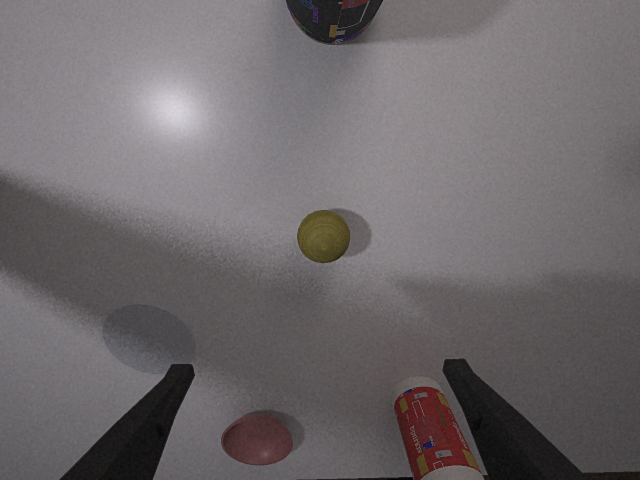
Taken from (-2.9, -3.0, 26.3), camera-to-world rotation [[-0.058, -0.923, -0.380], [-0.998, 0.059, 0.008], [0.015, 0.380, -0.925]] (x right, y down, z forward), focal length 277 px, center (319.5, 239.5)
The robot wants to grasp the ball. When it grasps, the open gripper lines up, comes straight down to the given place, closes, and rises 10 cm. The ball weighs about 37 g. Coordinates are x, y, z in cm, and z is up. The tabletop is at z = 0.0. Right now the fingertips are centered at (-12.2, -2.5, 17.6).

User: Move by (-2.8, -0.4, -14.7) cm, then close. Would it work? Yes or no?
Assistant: No

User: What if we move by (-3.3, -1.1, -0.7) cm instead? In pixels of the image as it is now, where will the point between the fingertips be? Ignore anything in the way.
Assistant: (346, 406)

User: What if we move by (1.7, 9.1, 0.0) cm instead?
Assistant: (87, 347)

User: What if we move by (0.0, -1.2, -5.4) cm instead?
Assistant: (338, 293)

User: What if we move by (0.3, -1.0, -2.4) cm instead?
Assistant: (338, 323)

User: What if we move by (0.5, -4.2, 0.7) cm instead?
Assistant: (428, 366)

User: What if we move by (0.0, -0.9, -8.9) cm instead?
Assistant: (329, 266)

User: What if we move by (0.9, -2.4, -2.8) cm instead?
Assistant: (365, 304)
